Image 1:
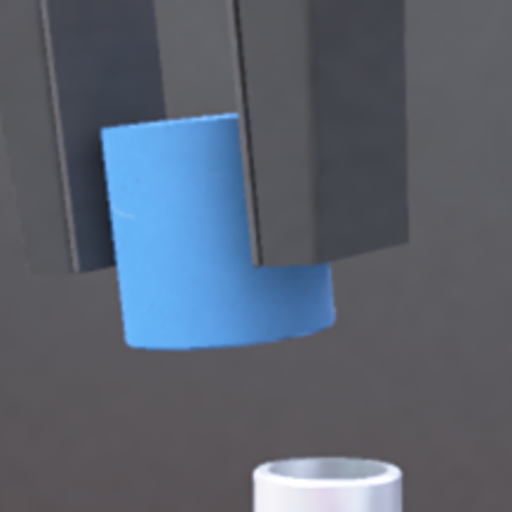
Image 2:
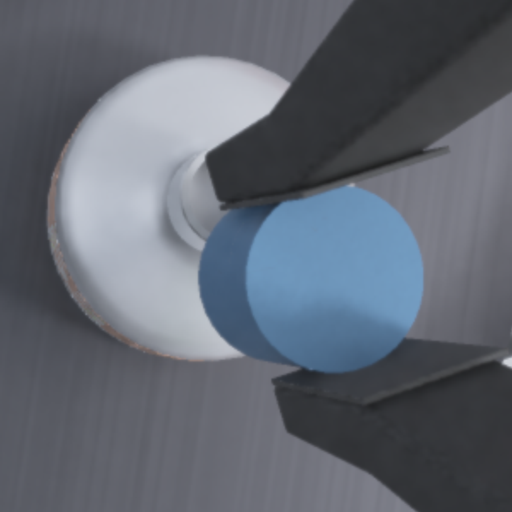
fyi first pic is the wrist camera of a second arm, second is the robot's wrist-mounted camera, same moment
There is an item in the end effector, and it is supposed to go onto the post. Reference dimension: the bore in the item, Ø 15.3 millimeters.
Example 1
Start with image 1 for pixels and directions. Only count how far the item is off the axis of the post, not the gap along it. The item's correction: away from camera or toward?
Toward the camera.
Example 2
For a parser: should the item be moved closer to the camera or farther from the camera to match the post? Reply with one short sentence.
It should be moved closer to the camera.
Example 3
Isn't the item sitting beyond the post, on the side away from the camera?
Yes
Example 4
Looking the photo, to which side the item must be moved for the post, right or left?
Right
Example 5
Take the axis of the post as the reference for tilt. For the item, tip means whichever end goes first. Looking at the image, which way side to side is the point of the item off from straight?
Right
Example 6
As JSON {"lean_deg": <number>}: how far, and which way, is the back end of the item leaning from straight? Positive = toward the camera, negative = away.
{"lean_deg": 2}
